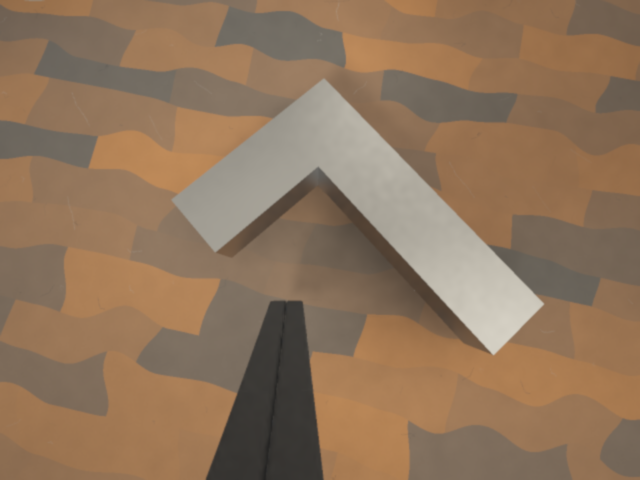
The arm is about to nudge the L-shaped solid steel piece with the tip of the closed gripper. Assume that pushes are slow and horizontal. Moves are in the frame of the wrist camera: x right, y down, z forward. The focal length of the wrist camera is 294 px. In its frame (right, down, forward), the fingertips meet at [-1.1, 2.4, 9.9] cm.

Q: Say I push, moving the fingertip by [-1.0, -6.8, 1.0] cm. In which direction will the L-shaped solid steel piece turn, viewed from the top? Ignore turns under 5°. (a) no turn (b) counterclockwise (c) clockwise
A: c

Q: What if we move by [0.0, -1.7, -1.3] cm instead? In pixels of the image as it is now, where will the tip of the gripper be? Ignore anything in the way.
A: [282, 265]

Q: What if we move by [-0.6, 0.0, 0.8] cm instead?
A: [272, 306]

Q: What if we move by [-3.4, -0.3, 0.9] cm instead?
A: [198, 297]

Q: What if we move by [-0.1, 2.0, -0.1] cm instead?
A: [284, 371]

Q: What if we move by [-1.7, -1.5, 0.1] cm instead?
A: [239, 267]
